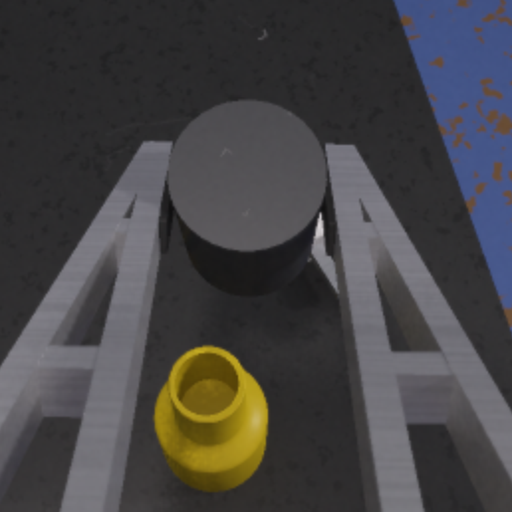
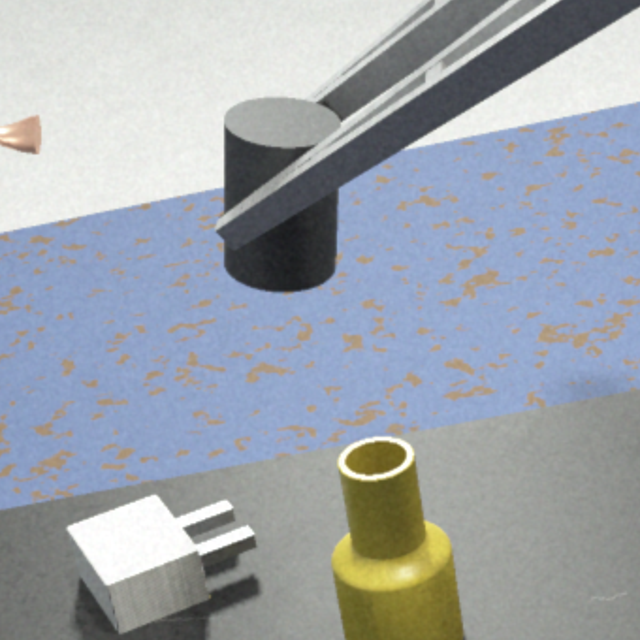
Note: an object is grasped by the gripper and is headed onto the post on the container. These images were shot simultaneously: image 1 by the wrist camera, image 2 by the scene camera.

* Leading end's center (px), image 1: (249, 233)
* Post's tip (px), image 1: (206, 383)
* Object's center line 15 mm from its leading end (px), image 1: (248, 205)
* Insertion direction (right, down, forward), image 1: [0.00, 0.47, 0.88]
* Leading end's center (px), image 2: (280, 265)
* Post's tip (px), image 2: (375, 457)
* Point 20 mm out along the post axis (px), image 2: (361, 369)
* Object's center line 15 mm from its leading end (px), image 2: (281, 193)
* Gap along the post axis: 38.9 mm
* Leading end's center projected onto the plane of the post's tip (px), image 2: (312, 440)
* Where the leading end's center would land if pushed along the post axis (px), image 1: (248, 318)

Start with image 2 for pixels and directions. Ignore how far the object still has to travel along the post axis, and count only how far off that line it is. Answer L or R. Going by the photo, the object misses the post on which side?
L

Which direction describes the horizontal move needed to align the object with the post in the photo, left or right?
Right

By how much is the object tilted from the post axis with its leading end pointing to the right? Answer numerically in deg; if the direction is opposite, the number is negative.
-9.8

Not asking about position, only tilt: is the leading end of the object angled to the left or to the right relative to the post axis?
Left

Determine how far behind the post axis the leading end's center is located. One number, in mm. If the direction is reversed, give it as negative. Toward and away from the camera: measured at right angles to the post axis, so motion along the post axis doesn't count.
9.8

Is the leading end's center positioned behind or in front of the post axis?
Behind

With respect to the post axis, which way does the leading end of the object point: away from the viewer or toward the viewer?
Away

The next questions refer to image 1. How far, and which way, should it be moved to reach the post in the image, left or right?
8.7 mm left

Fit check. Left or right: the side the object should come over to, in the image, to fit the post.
Left
